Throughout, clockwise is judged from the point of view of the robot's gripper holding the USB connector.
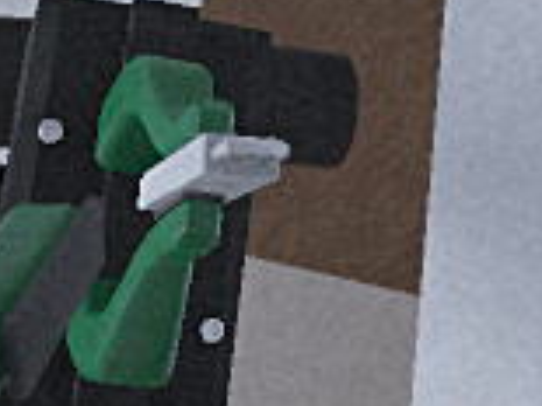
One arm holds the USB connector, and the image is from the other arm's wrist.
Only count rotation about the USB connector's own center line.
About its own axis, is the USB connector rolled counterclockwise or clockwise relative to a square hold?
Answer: clockwise
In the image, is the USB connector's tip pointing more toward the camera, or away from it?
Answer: toward
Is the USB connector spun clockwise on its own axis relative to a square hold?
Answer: yes
